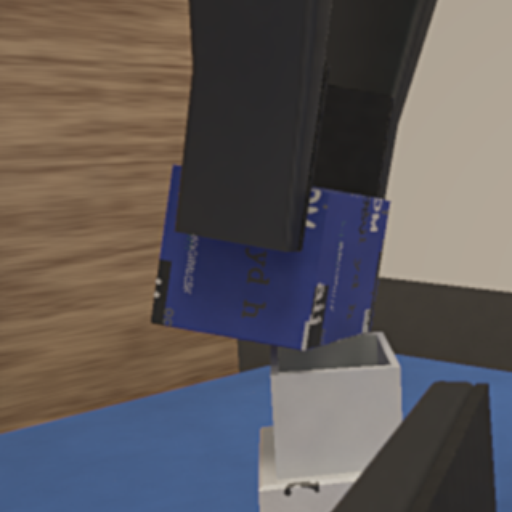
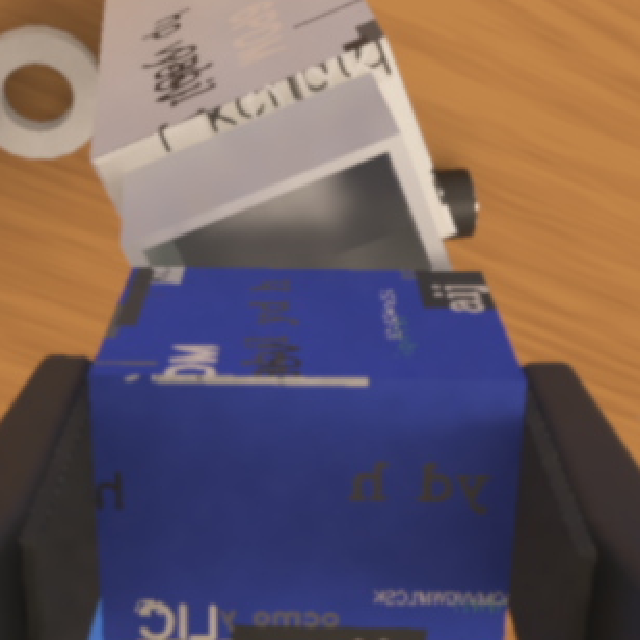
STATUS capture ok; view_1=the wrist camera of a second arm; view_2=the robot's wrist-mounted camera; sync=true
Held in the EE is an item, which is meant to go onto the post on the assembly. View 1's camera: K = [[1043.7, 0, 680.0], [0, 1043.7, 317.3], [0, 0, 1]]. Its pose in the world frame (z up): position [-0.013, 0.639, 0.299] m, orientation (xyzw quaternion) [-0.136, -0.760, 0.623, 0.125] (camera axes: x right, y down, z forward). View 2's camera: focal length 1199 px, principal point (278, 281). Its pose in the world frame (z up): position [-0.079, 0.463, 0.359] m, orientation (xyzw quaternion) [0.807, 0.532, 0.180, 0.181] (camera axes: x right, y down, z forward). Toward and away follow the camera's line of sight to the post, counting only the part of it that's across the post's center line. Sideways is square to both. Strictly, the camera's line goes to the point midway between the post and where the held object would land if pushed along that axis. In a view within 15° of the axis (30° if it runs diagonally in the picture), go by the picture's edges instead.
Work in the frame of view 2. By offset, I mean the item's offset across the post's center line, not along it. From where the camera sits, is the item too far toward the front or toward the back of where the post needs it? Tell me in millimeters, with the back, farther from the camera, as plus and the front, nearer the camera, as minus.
+10.1 mm

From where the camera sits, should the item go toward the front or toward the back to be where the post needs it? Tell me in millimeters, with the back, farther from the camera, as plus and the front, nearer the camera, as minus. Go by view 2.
-10.1 mm

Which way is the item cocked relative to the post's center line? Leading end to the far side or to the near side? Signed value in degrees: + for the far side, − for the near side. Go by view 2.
10

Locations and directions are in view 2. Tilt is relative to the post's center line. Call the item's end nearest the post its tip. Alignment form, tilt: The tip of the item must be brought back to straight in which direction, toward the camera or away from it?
The tip must be brought back 10° toward the camera.

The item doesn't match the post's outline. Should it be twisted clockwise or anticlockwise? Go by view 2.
anticlockwise

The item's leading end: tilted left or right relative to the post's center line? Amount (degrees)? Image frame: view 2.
right, 5 degrees

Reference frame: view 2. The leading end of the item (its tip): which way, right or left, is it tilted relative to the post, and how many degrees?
Right, 5°
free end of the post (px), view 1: (331, 351)
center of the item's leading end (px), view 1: (270, 328)
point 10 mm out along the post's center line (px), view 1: (329, 295)
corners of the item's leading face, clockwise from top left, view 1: (150, 323), (241, 309), (370, 332), (305, 351)
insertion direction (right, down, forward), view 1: [-0.02, 0.98, 0.19]
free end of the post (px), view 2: (297, 274)
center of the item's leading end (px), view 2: (304, 384)
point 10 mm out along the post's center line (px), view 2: (309, 327)
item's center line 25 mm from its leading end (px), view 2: (304, 517)
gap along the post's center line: 4.0 mm
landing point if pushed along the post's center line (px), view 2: (300, 362)
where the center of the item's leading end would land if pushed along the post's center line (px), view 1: (271, 351)

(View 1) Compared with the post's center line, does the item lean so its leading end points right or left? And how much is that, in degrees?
left, 11 degrees

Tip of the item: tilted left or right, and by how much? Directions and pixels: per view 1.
Left by 11°
